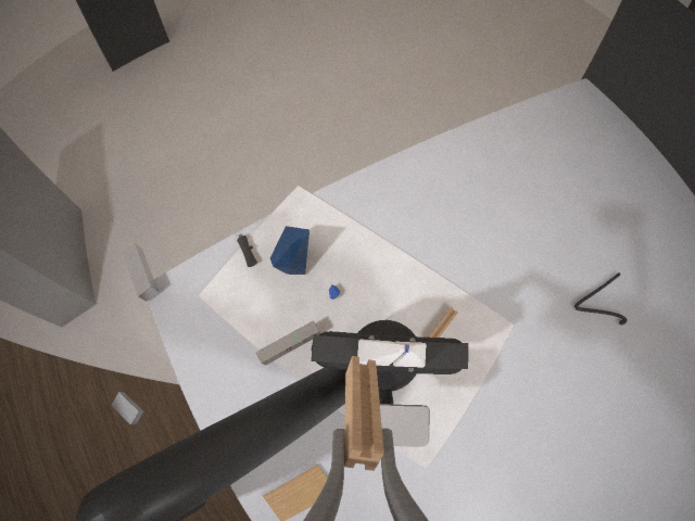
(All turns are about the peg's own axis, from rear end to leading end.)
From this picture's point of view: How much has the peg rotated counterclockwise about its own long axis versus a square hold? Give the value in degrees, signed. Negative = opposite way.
-15

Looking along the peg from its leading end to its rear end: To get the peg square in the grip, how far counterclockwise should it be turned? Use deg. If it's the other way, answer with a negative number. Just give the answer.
-15
